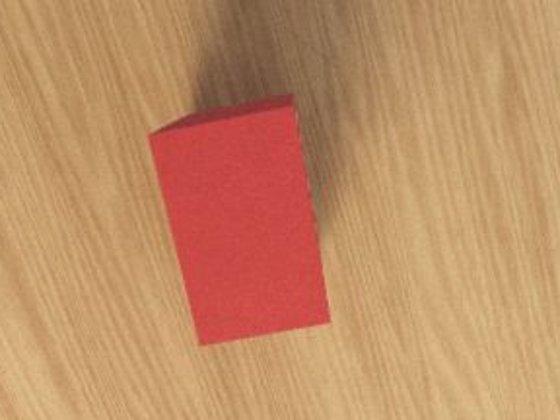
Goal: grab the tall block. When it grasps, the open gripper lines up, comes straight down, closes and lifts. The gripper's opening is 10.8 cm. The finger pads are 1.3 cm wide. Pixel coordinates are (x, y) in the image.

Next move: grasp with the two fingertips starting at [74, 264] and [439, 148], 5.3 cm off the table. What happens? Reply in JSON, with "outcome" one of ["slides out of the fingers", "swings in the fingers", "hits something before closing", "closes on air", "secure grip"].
{"outcome": "secure grip"}
